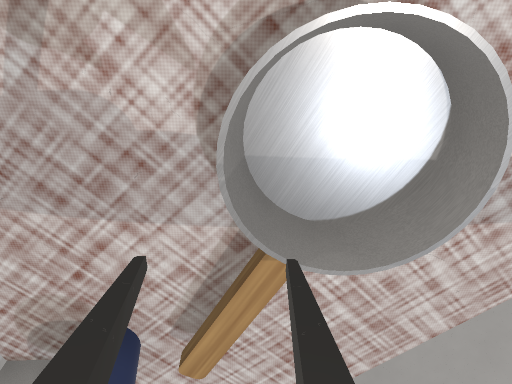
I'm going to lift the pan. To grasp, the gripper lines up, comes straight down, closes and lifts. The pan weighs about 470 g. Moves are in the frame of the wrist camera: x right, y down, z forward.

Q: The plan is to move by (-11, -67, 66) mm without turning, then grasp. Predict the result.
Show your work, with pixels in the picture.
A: Open fingertips: (165, 102) and (252, 105)
Their height above the table: 21 mm
Way in: clear.
The fingers overlap it by 19 mm from their tips.
Width at the pads: 9 mm
Once gripped, the pads press on it about 15° from head-on.
Weight: about 470 g
Center of mass: (337, 161), 67 mm horizontally from the middle of where it's gripped
That's more twist than the pads can resist.
Answer: It swings in the fingers, since they grip too far from its center of mass.

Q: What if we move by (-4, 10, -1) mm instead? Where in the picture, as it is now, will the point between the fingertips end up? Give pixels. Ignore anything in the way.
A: (202, 296)

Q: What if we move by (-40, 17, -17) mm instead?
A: (61, 338)

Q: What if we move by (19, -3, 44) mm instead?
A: (271, 235)

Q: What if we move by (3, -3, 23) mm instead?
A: (231, 242)
